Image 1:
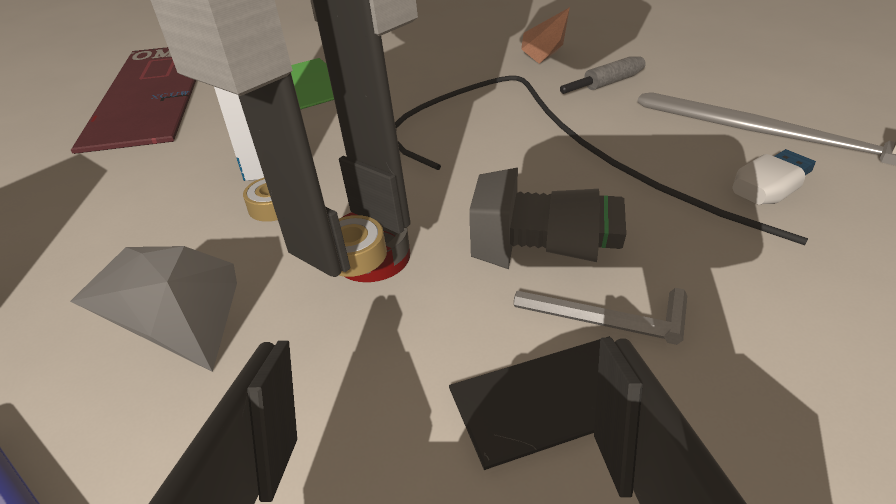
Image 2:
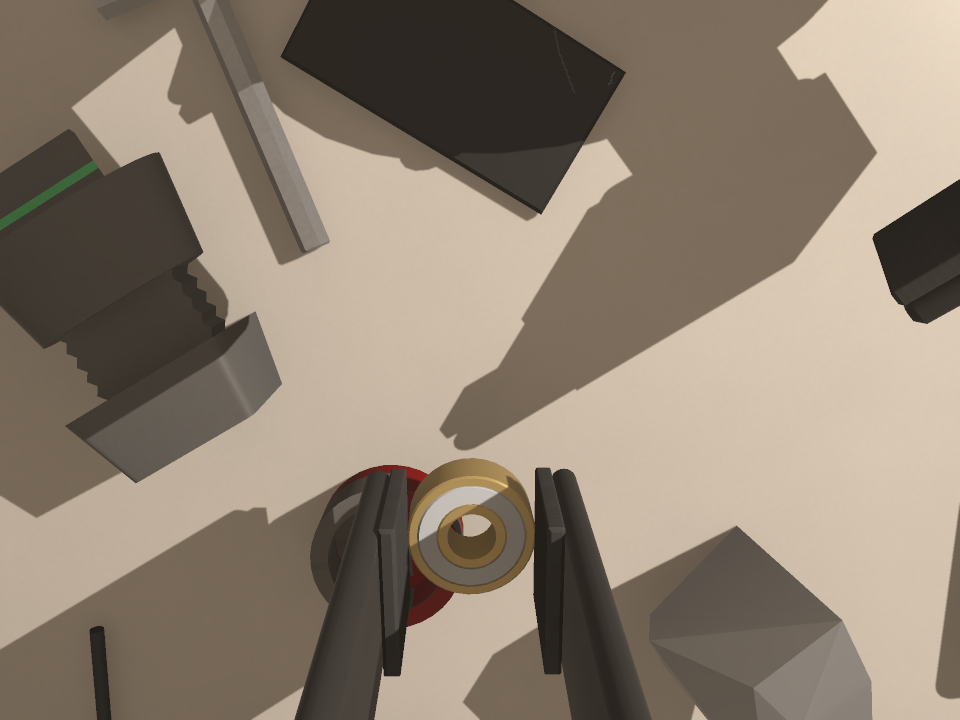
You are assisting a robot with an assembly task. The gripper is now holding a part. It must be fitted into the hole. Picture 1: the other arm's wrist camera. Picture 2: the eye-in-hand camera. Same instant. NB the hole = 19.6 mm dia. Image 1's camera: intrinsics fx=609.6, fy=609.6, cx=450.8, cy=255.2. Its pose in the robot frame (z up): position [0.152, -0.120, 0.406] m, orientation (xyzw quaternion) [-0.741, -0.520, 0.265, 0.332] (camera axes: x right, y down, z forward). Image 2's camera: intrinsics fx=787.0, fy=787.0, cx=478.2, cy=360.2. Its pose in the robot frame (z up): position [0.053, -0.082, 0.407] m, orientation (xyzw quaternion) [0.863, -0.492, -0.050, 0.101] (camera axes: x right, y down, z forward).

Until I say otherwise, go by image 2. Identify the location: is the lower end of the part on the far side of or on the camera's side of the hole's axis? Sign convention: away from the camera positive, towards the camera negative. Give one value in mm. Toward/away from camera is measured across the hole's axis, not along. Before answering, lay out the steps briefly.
Image 2: leading end at (470, 515), hole at (386, 560)
Image 1: leading end at (354, 254), hole at (368, 230)
Let g be the gap along the axis, d the offset away from image 2's camera, and s the offset to the right in image 2
s ≈ 12.6 mm
In image 2 it looks -9.3 mm out along the axis: 0.46 g + 0.88 d - 0.09 s = -9.3
In image 1 it looks -6.5 mm out along the axis: 0.8 g + 0.51 d - 0.3 s = -6.5
Solving: g = 3.8 mm, d = -11.3 mm
Answer: -11.3
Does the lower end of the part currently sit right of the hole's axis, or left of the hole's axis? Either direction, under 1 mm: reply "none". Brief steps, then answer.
Leading end at (470, 515), hole at (386, 560)
Gap along the axis ≈ 4.0 mm
Pushed straight in, it lands at (470, 505)
Its miss has a component of 76.7 px right
Scale that way ≈ 6.06 px/mm
Offset = 76.7 / 6.06 = 12.7 mm
Answer: Right
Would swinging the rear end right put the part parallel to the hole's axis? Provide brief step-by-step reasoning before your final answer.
Leading end at (470, 515)
10 mm back along its center line: (472, 544)
If it were straight, that would be at (470, 543)
The difference has a component of 1.9 px right
At about 6.82 px/mm, that's 1.9 / 6.82 = 0.3 mm
Its rear end leans asin(0.3 / 10) = 2° that way, so its leading end points left
Answer: No
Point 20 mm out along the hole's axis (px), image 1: (359, 178)
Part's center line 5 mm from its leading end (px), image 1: (351, 241)
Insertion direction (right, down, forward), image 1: [0.05, 0.77, 0.64]
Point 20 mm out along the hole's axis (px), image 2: (372, 626)
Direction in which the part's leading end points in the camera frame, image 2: [-0.04, -0.23, 0.97]
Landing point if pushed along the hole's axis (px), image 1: (356, 264)
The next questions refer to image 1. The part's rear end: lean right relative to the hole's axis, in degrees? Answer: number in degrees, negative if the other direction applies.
-2
